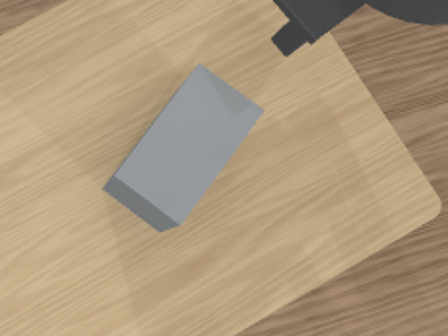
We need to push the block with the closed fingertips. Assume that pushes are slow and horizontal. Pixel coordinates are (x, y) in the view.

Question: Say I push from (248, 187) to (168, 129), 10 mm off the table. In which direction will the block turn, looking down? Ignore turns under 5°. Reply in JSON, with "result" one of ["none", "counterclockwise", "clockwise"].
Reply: {"result": "counterclockwise"}
